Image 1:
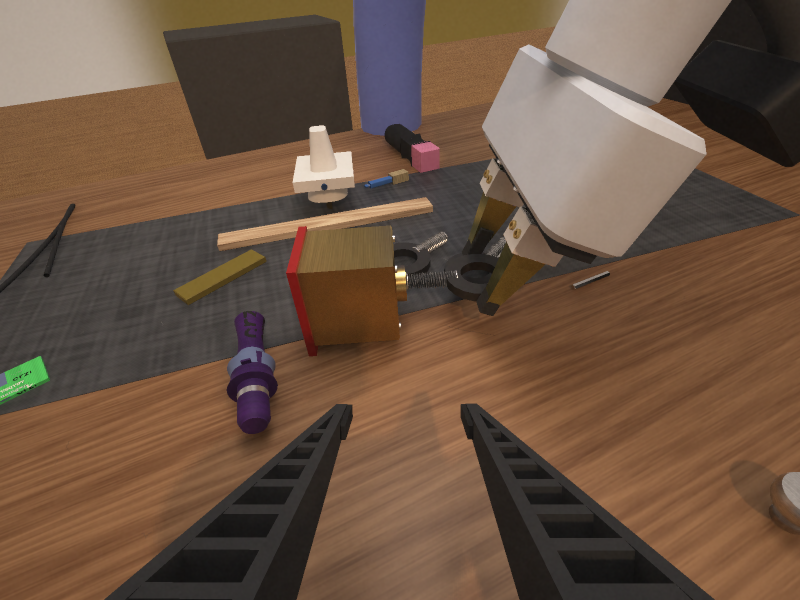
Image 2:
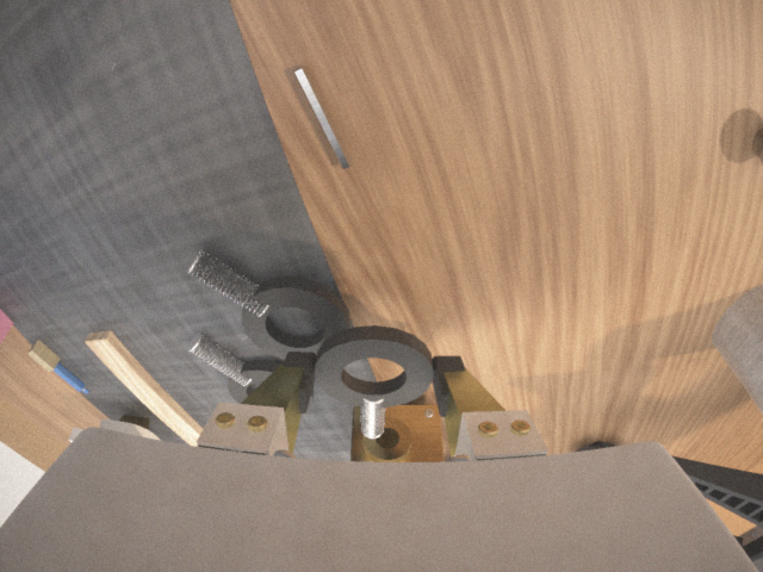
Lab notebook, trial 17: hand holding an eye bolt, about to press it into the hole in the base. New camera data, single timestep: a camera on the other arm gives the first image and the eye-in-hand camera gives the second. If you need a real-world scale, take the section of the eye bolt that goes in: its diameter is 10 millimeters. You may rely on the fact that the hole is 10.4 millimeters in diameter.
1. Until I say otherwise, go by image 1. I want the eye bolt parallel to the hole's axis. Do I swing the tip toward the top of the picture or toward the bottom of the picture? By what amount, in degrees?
0°

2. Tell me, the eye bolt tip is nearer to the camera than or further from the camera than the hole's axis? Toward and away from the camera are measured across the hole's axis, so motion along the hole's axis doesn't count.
further

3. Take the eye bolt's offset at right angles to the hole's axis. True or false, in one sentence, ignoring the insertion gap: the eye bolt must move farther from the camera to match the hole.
False, it must not move farther from the camera.
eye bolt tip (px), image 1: x=406, y=281
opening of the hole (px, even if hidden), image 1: x=405, y=283
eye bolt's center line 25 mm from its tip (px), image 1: x=448, y=278
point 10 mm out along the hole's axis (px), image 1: x=422, y=281
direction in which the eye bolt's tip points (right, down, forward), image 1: [-1.00, 0.07, -0.01]
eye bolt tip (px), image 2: x=372, y=428
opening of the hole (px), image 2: x=387, y=438
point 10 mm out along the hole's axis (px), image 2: x=388, y=427
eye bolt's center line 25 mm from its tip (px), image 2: x=373, y=399
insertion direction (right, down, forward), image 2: [-0.03, 0.74, 0.67]
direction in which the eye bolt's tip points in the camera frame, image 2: [-0.03, 0.74, 0.67]
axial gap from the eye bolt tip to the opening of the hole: 0.8 mm
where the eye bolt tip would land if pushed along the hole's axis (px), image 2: x=372, y=429
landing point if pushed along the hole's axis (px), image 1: x=405, y=281
